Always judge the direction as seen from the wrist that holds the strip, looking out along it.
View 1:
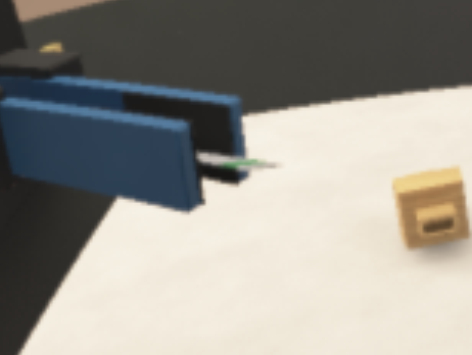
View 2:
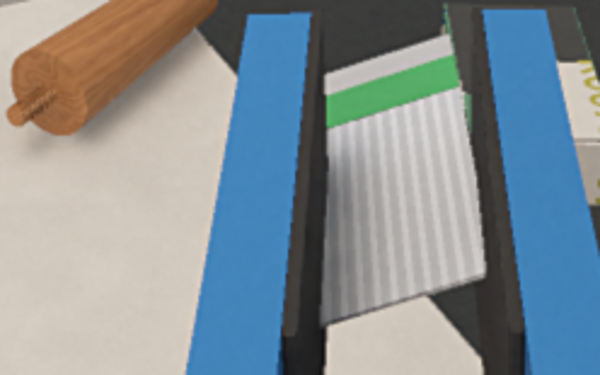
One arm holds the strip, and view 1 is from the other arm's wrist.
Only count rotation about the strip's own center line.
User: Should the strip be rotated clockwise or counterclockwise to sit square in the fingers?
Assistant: clockwise
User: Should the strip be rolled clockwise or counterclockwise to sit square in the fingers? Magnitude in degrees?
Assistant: clockwise, 18°
